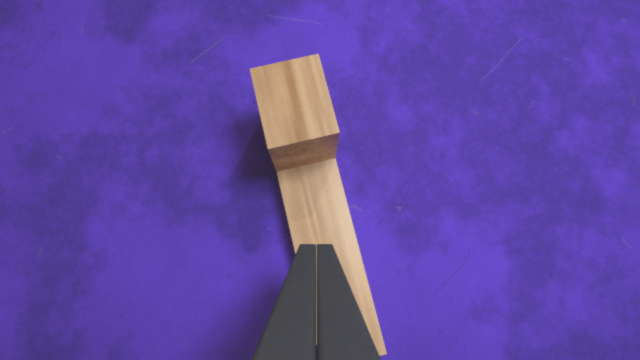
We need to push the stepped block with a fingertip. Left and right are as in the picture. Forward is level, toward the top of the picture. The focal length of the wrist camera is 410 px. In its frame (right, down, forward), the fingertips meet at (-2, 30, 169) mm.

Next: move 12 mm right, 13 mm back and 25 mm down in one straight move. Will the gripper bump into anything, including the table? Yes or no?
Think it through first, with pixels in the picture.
Path of the gripper's tip: (316, 253) to (341, 284)
Height above the table: 48 mm to 23 mm
Nothing is in the way.
Answer: No

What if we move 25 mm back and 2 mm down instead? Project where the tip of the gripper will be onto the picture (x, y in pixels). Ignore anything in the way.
(315, 317)

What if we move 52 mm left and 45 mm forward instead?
(197, 147)

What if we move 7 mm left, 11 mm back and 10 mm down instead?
(300, 281)

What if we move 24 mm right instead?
(375, 253)

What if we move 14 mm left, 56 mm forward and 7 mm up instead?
(283, 119)

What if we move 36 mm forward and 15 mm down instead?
(316, 176)

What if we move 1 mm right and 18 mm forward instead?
(317, 210)
